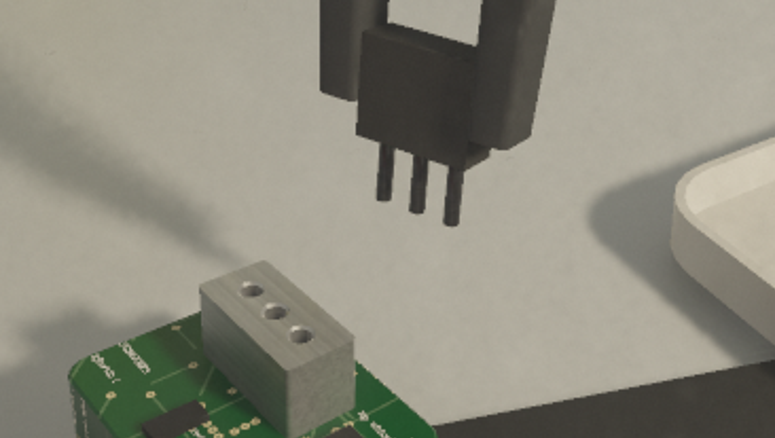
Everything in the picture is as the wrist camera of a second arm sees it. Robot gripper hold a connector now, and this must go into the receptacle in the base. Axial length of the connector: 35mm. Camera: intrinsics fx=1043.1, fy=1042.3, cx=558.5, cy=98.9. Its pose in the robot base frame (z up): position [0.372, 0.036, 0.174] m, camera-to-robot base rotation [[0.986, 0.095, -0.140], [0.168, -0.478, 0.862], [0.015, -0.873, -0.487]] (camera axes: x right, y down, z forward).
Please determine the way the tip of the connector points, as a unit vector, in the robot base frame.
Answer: [-0.08, -0.18, -0.98]
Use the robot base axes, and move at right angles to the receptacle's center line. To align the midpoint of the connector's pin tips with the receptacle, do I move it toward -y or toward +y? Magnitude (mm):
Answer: 32.2 mm -y
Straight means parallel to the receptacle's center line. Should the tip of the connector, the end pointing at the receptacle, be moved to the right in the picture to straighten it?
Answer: Yes
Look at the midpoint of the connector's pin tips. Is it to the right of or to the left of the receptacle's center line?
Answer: right
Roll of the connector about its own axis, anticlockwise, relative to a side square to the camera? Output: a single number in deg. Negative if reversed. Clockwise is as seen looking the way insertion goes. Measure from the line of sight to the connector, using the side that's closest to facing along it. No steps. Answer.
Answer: -32.7
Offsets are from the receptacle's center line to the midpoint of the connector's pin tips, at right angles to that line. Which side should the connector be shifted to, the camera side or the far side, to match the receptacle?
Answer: The camera side, 25.3 mm.
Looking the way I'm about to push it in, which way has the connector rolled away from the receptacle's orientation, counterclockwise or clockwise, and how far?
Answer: Counterclockwise, 17.1°.
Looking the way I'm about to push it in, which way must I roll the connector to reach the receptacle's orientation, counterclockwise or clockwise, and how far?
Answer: Clockwise, 17.1°.
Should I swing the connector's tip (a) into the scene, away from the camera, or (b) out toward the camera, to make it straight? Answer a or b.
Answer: a
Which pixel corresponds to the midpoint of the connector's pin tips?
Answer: [416, 210]
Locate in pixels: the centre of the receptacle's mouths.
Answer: [275, 311]
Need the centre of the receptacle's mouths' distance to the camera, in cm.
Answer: 18.9 cm
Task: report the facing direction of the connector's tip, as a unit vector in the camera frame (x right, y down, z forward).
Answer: [-0.12, 0.93, 0.33]
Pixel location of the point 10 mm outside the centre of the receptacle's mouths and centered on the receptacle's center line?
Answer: [273, 262]
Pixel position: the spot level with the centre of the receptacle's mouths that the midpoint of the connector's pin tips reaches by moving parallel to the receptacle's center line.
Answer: [416, 229]
